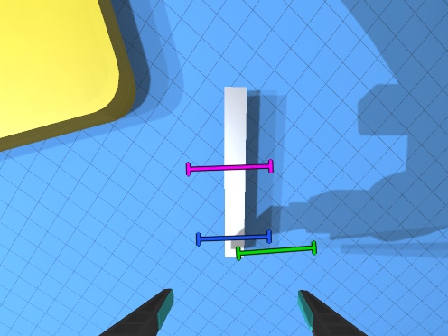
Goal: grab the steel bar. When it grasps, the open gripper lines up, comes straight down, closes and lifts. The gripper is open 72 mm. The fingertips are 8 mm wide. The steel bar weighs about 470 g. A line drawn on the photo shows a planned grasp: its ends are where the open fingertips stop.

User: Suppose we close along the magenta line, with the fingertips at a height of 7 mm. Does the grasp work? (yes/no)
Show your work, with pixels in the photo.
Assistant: Open fingertips: [188, 169] and [270, 166]
Way in: clear.
The fingers overlap it by 20 mm from their tips.
Width at the pads: 16 mm
Once gripped, the pads press on it head-on.
Weight: about 470 g
Center of mass: [235, 179], 10 mm horizontally from the middle of where it's gripped
The pads can hold that.
Answer: yes
